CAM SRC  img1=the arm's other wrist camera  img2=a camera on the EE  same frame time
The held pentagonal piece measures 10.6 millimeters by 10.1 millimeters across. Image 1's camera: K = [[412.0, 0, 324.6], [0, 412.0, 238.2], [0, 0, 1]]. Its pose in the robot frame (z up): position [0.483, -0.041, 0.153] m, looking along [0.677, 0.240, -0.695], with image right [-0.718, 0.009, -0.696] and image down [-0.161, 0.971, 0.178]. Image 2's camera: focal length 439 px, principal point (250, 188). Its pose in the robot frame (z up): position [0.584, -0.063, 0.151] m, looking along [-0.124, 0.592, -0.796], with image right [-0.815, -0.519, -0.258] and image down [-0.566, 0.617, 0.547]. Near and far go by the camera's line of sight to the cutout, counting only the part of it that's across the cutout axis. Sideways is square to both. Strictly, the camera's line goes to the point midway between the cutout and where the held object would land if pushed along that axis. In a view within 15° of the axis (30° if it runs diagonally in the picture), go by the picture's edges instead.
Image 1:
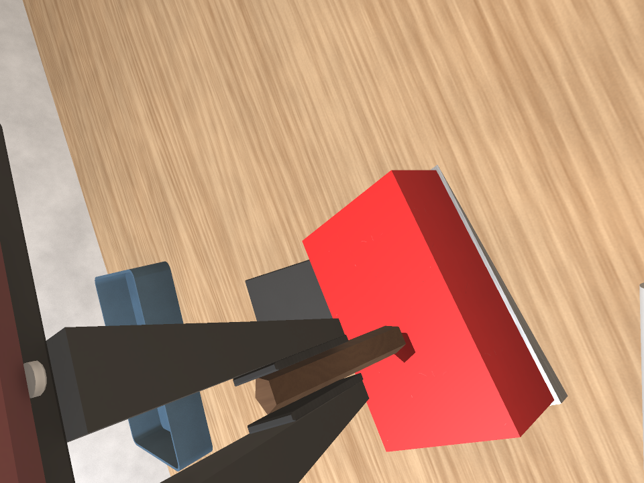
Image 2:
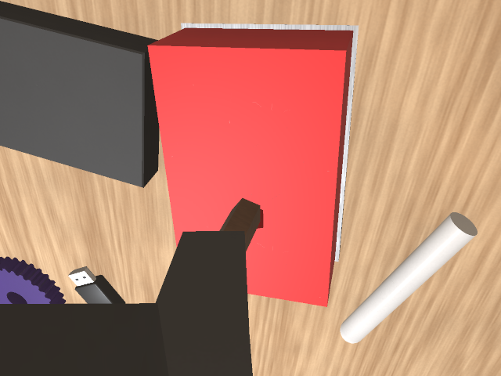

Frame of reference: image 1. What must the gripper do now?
Move the held pentagonal piece 0.37 cm down in the image. Then push it straight in.
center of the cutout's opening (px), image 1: (401, 346)
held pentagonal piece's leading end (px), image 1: (393, 338)
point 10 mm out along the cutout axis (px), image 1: (384, 354)
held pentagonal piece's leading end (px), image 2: (247, 211)
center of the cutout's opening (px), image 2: (249, 217)
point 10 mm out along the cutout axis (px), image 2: (241, 233)
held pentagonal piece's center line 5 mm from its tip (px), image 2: (243, 219)
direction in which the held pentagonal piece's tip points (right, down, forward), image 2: [0.27, -0.48, 0.84]
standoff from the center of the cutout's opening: 0.22 cm
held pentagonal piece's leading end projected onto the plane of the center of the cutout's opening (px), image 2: (249, 208)
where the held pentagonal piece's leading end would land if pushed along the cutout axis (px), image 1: (397, 336)
